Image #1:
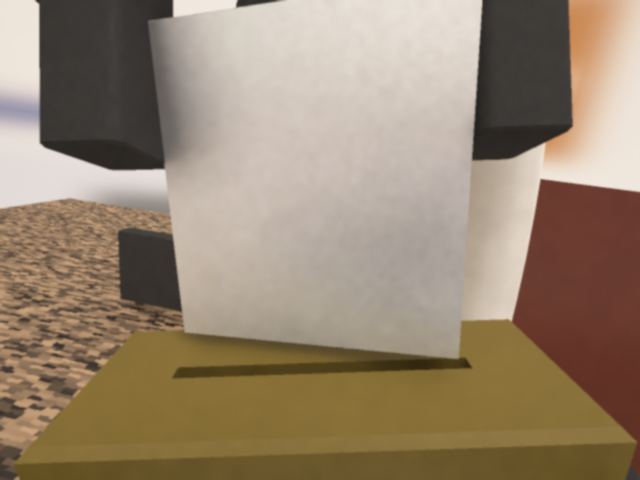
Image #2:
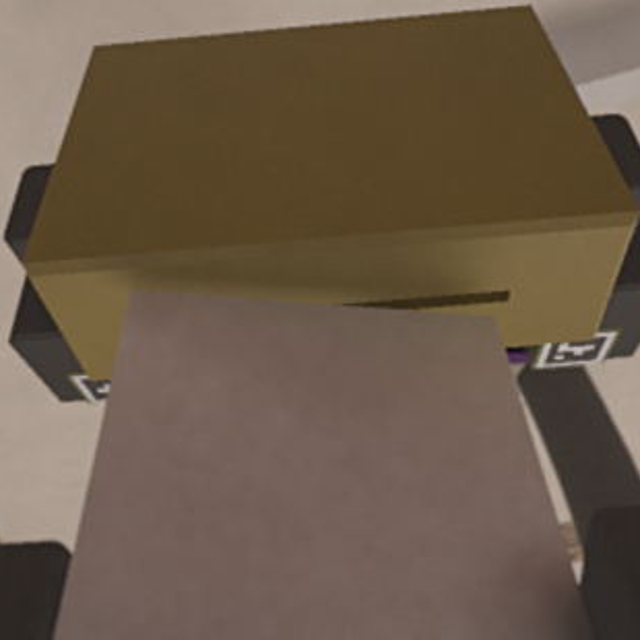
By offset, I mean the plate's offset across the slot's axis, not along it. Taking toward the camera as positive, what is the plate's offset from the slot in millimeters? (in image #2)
4.5 mm
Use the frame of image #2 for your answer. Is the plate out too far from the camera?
No
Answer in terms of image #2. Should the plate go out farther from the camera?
Yes
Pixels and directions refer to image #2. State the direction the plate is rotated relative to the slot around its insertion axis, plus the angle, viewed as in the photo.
clockwise, 14°
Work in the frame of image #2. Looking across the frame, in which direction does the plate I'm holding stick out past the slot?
To the left.
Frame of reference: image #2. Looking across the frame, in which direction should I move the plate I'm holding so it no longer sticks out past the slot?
To the right.
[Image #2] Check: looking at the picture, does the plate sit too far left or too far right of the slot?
Too far left
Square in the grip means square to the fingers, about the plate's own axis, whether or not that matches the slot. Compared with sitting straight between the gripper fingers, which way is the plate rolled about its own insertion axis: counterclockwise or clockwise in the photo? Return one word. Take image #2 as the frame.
clockwise
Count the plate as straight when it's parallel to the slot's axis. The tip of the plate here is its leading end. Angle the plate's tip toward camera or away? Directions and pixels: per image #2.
toward
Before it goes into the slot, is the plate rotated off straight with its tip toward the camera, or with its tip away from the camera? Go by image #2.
It's rotated with its tip away from the camera.
